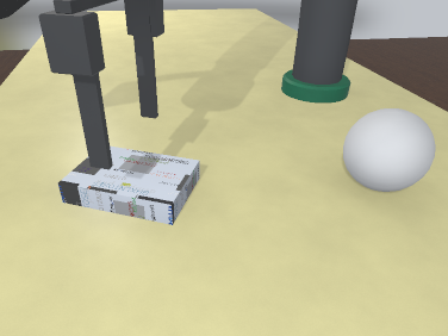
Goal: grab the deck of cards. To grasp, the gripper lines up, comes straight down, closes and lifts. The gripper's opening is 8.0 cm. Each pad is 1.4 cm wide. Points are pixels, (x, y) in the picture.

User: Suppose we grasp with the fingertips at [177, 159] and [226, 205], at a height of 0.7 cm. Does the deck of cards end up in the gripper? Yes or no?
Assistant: No
